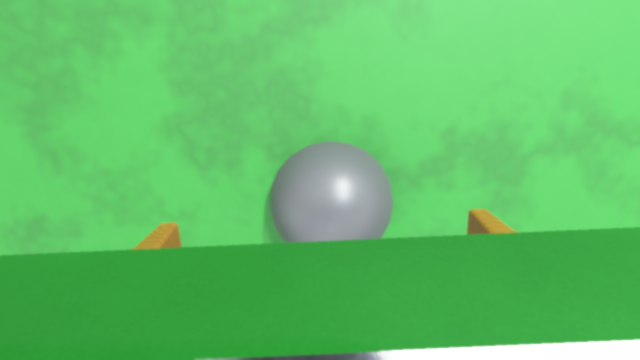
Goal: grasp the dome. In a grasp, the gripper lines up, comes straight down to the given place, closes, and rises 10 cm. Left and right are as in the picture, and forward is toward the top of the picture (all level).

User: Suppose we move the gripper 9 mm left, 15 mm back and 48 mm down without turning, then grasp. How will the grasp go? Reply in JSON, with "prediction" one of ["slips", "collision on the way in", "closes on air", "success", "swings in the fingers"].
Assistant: {"prediction": "slips"}

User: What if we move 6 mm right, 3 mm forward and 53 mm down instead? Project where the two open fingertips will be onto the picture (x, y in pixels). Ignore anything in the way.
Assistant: (225, 185) and (441, 176)
